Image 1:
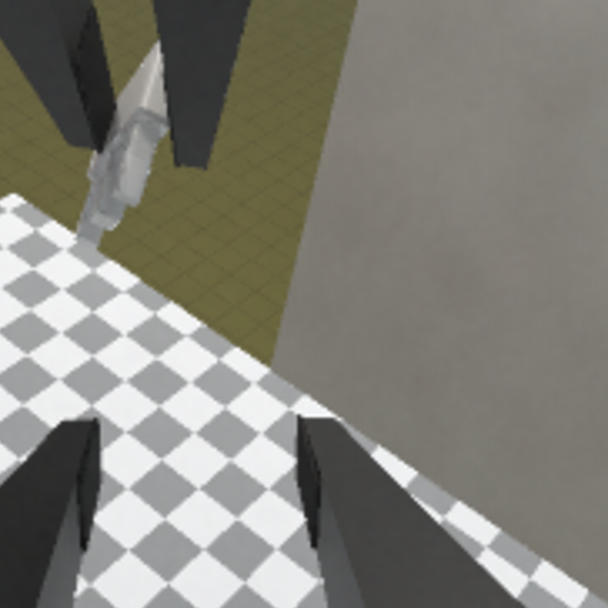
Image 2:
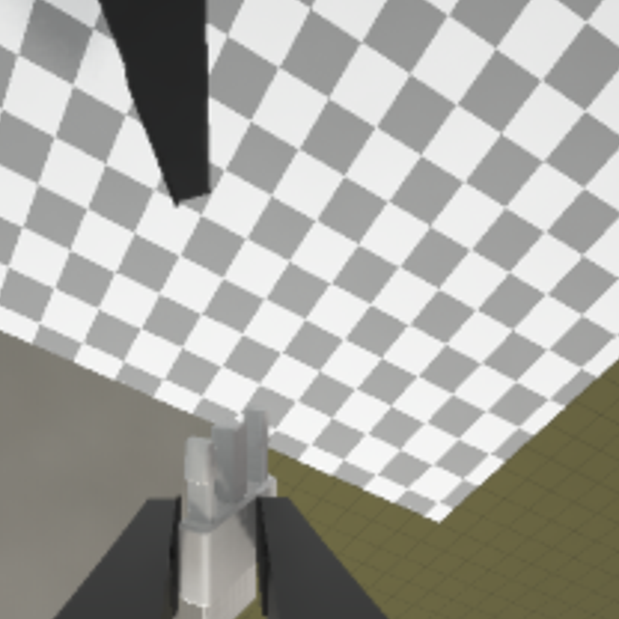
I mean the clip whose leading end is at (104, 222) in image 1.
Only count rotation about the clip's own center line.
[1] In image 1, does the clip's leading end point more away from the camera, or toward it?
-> Toward

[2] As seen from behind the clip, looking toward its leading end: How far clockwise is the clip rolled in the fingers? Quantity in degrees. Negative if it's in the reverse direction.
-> -30
